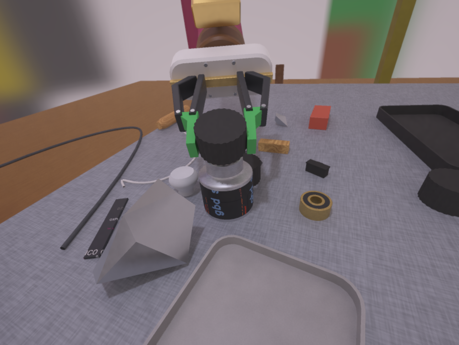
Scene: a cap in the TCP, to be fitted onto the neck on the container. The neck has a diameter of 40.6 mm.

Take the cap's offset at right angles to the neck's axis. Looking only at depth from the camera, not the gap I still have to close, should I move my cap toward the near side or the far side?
Toward the far side.
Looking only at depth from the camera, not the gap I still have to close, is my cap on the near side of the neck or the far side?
It's on the near side.
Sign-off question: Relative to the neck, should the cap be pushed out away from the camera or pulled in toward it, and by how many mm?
Out away from the camera, 4.5 mm
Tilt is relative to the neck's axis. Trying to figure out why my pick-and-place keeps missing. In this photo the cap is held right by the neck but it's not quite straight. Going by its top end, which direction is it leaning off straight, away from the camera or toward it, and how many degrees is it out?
Toward the camera, 19.3°
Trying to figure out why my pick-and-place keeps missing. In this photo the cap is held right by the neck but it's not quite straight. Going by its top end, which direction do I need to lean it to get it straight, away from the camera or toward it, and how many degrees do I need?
Away from the camera, 19.3°
